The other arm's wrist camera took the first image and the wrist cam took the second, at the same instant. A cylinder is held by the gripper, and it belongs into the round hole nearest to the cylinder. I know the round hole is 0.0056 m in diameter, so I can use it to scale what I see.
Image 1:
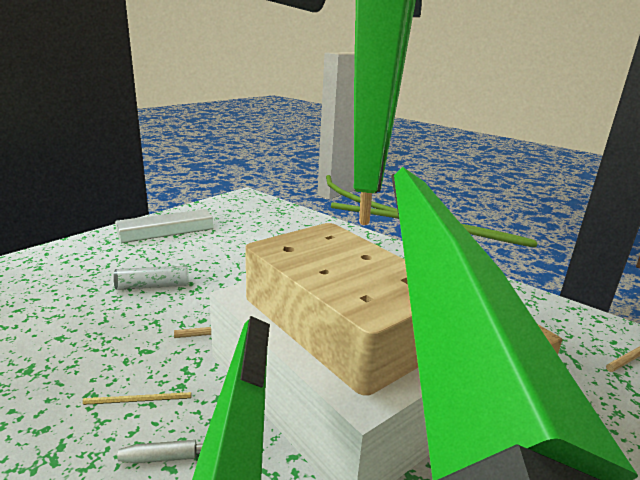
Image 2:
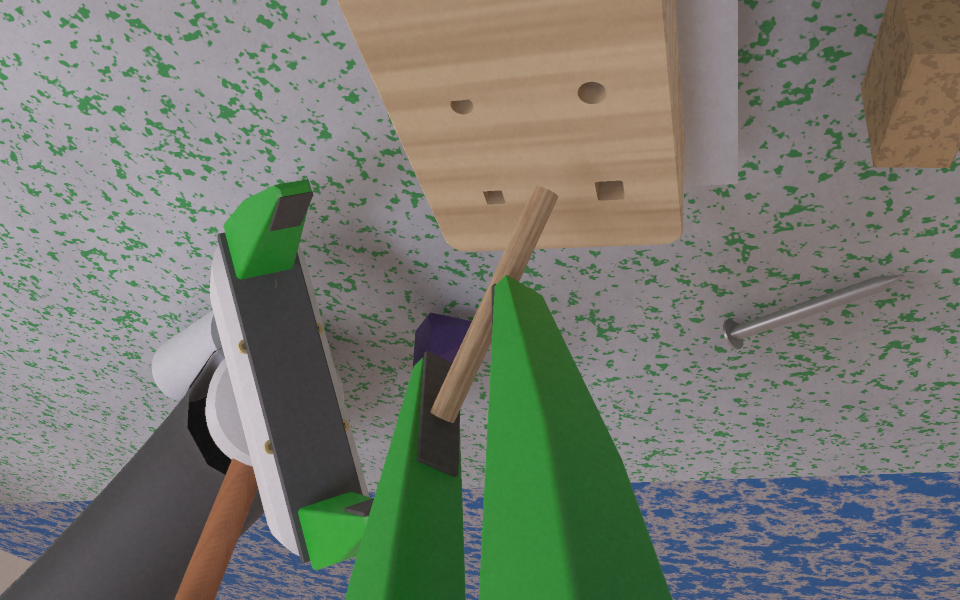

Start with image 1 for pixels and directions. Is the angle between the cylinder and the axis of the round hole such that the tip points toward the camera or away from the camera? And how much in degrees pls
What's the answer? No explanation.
away, 34°

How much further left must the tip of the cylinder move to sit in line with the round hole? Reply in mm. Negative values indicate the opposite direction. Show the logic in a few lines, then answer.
Tip at [364, 220], round hole at [366, 257]
Gap along the axis ≈ 21.9 mm
Pushed straight in, it lands at [360, 263]
Its miss has a component of 5.5 px left
Scale that way ≈ 2.1 px/mm
Offset = 5.5 / 2.1 = 2.6 mm
So: -2.6

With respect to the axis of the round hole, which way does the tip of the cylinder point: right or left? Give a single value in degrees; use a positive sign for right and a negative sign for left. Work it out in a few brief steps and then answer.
Tip at [364, 220]
10 mm back along its center line: [365, 207]
If it were straight, that would be at [366, 199]
The difference has a component of 0.2 px left
At about 2.29 px/mm, that's 0.2 / 2.29 = 0.1 mm
Its back end leans asin(0.1 / 10) = 1° that way, so its tip points right
So: 1

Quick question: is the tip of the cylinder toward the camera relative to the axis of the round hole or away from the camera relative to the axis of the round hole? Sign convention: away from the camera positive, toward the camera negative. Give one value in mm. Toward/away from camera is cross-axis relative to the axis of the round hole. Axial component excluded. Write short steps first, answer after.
Image 1: tip at [364, 220], round hole at [366, 257]
Image 2: tip at [546, 191], round hole at [592, 93]
Let g be the gap along the axis, d the offset away from image 1's camera, and s the offset to the right in image 1
s ≈ -2.6 mm
In image 1 it looks 16.4 mm out along the axis: 0.9 g + 0.44 d = 16.4
In image 2 it looks 18.0 mm out along the axis: 0.66 g - 0.63 d + 0.41 s = 18.0
Solving: g = 21.8 mm, d = -7.4 mm
So: -7.4
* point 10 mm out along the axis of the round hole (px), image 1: [368, 238]
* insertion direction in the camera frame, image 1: [-0.05, 0.91, 0.42]
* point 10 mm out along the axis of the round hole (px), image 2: [587, 129]
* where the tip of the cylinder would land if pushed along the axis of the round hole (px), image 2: [558, 109]

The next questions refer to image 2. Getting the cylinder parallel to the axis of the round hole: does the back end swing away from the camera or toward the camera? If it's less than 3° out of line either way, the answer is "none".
toward

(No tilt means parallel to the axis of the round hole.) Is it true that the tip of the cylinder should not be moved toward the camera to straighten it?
Yes

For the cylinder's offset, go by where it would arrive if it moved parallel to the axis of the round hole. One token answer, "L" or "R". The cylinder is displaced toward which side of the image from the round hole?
L

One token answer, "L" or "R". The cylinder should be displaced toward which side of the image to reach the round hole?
R
